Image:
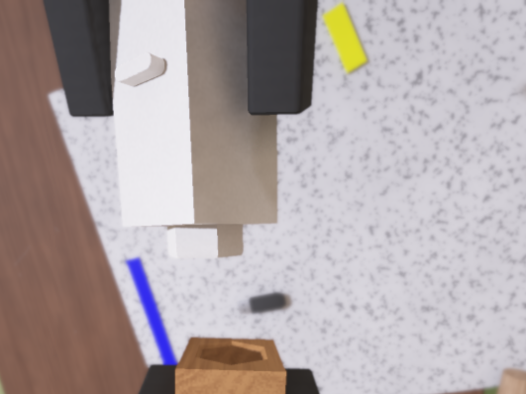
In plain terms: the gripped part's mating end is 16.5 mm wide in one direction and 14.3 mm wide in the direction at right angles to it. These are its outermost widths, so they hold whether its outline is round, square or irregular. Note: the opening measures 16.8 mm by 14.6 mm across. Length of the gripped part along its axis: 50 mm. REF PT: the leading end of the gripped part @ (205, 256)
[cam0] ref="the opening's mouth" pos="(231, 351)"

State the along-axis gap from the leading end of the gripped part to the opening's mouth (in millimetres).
23
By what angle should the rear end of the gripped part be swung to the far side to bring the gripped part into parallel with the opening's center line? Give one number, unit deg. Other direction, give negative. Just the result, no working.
+1
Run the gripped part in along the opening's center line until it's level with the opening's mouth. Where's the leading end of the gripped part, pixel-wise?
(203, 358)
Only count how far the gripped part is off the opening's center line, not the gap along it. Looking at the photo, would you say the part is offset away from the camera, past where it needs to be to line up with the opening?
No
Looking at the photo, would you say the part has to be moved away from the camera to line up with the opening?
Yes
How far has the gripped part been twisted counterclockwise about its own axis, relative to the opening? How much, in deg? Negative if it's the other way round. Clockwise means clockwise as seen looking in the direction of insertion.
+21
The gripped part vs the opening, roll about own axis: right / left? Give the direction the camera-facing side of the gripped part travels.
right
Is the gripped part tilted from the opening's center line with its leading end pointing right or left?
right
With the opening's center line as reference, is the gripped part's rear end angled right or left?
left
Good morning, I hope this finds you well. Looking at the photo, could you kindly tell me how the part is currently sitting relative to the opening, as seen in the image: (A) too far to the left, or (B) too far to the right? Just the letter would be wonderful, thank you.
A
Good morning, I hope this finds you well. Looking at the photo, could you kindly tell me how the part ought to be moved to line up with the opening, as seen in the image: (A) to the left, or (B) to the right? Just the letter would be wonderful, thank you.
B
